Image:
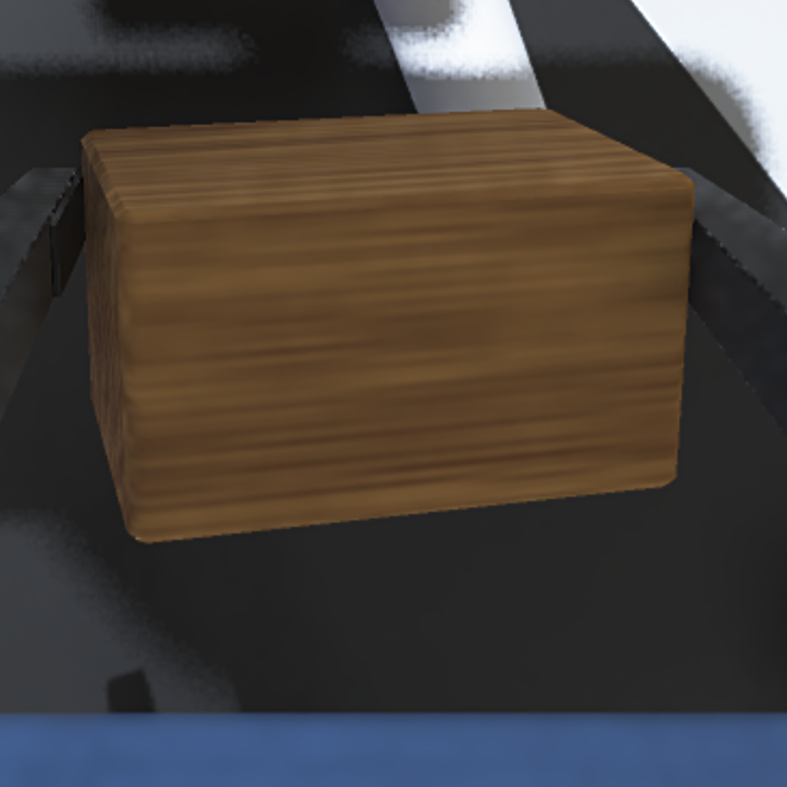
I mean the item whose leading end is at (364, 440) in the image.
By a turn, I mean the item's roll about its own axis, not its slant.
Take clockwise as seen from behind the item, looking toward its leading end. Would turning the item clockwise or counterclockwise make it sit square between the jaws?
clockwise

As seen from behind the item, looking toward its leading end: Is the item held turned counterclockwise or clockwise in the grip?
counterclockwise

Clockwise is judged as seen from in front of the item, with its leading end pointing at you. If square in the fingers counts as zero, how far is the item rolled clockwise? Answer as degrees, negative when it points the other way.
+13
